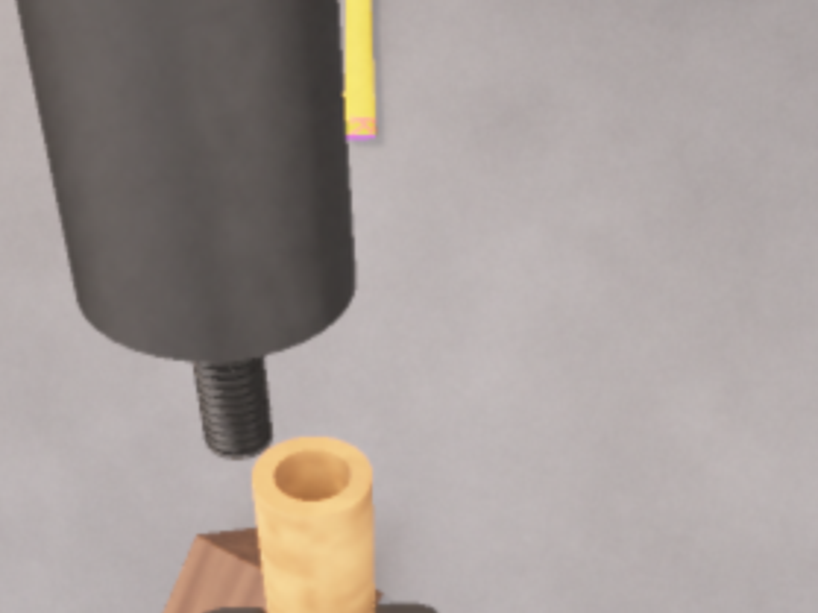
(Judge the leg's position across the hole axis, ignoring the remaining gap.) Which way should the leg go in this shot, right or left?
It should go right.
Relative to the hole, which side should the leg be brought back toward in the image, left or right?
Right
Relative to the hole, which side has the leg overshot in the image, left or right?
Left
